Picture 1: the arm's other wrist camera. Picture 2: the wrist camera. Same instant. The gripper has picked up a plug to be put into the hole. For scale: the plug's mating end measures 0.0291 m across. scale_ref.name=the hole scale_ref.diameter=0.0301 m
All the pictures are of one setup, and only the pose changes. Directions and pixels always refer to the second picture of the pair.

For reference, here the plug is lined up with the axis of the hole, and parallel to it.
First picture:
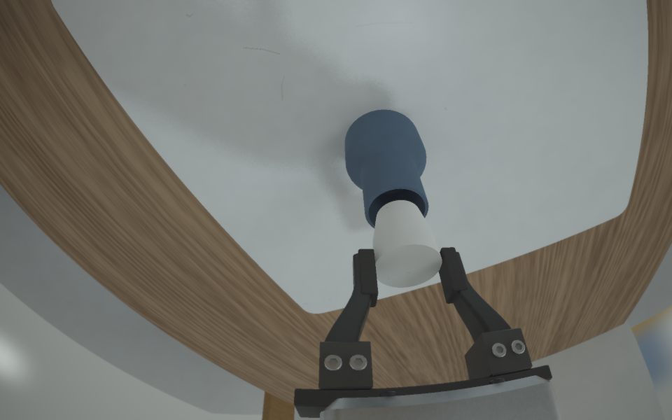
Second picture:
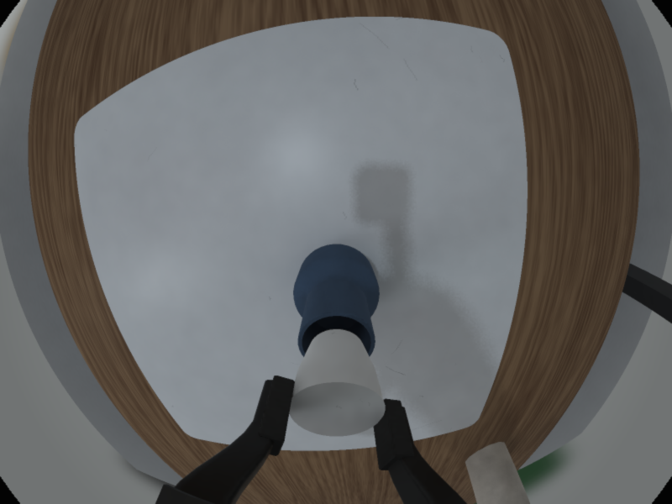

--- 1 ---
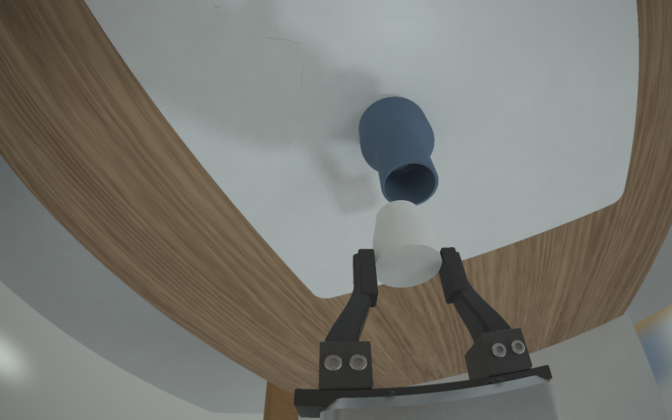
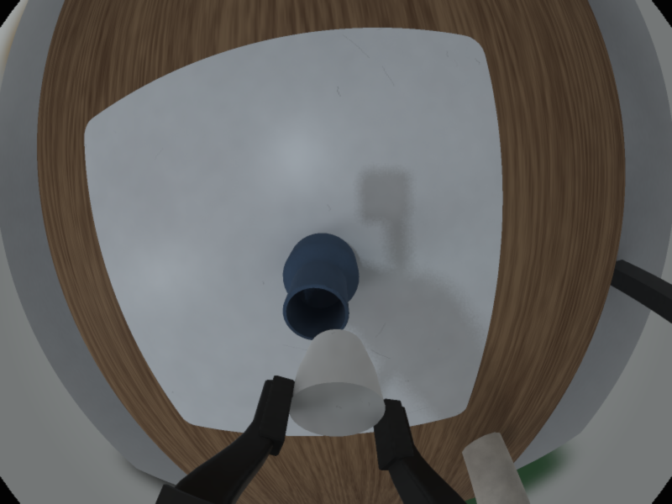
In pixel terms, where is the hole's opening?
[315, 314]

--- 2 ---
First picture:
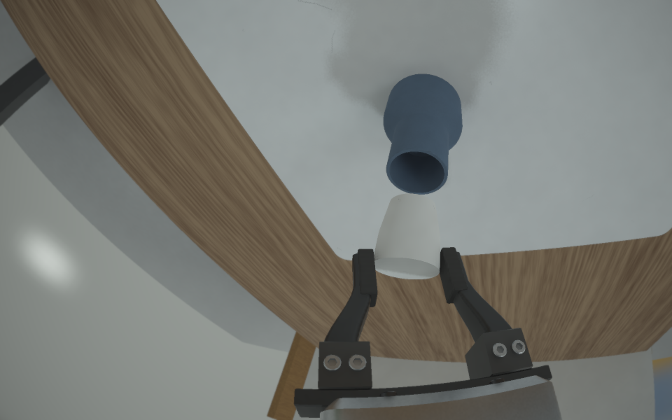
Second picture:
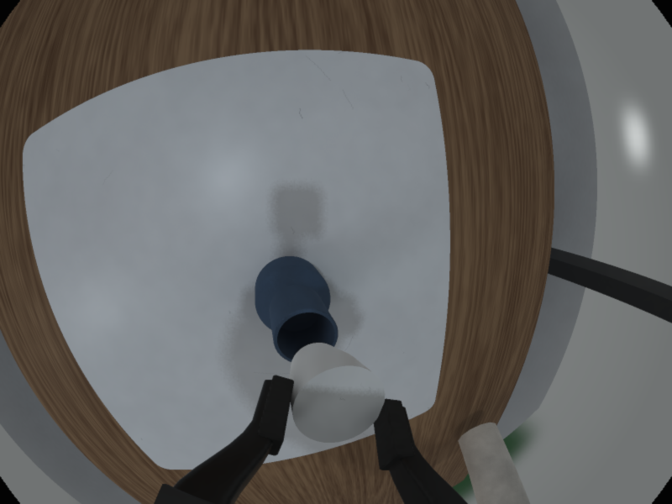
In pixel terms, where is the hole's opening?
[306, 338]

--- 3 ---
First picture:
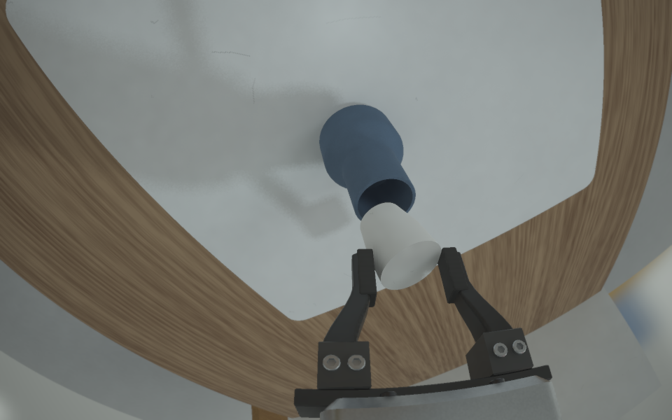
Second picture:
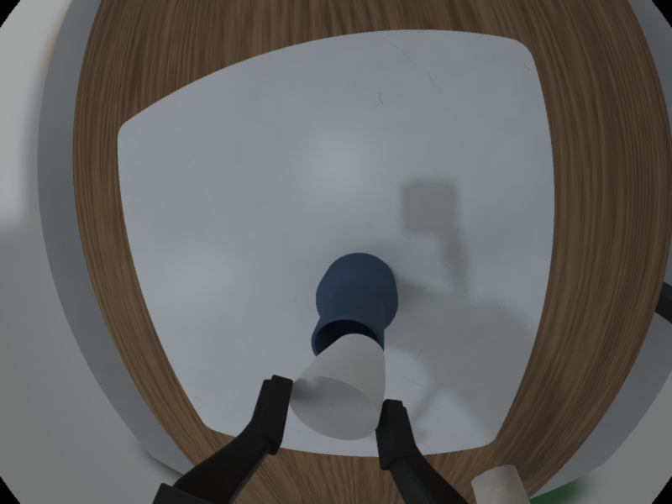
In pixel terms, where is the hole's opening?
[346, 347]

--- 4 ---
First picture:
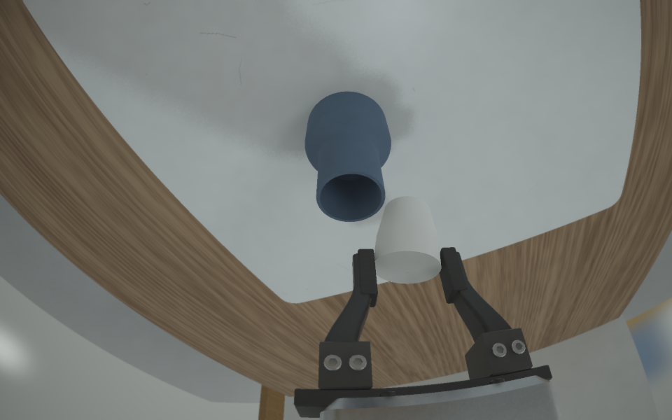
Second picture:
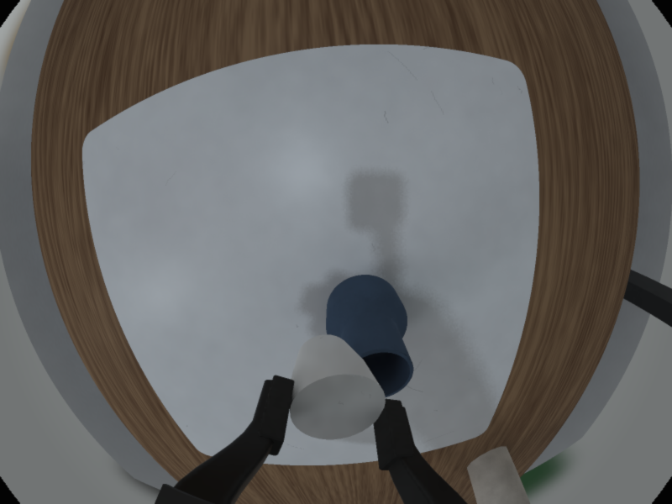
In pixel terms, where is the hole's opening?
[378, 376]
